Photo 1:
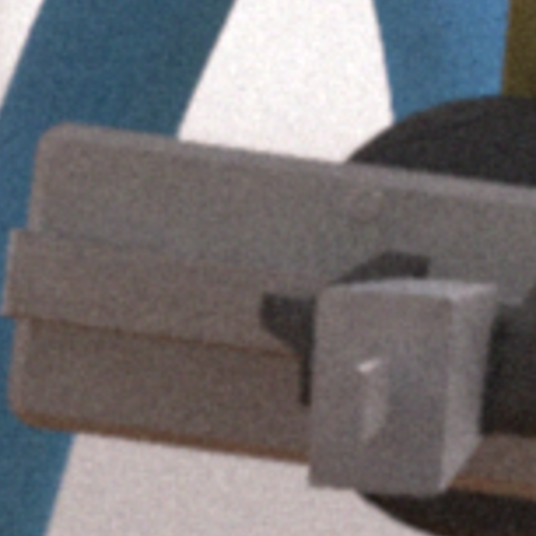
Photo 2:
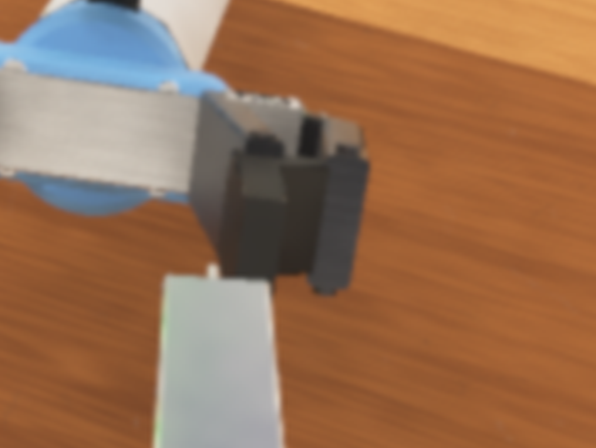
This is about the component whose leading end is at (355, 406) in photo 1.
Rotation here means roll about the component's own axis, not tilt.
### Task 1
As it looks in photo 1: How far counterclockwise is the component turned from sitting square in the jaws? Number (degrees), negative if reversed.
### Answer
4.3
